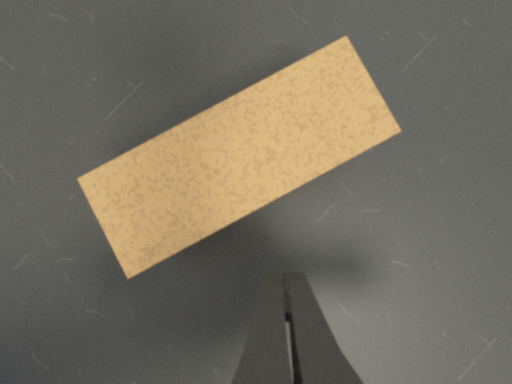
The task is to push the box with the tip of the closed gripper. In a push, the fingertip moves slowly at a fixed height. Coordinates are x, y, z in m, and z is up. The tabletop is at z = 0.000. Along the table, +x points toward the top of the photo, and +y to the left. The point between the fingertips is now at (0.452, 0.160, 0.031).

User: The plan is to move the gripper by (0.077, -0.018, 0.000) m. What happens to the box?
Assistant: It slides, and turns counterclockwise by about 30° (seen from above).

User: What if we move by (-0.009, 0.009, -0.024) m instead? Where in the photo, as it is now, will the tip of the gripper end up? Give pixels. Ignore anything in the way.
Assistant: (260, 281)

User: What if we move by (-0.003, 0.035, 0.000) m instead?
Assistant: (190, 282)

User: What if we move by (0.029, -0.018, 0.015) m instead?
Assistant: (340, 198)

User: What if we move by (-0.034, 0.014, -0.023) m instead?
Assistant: (249, 334)

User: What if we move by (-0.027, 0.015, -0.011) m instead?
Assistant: (244, 334)

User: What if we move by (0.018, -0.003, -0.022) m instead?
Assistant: (284, 224)
